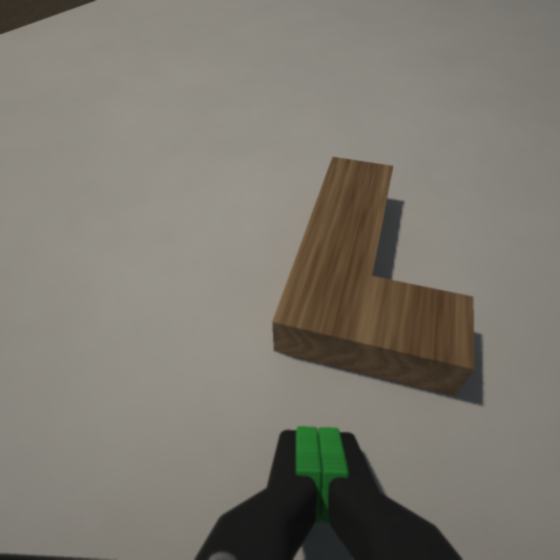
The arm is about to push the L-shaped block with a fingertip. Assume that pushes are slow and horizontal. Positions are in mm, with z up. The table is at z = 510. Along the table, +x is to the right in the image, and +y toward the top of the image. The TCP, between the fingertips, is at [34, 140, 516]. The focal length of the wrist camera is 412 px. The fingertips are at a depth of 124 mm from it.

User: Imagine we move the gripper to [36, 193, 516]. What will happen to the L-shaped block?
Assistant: It slides, and turns clockwise by about 5° (seen from above).

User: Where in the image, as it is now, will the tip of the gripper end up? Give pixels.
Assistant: [313, 303]

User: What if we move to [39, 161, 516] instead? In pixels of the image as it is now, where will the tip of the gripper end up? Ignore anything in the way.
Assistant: [328, 382]

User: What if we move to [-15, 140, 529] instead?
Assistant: [143, 434]
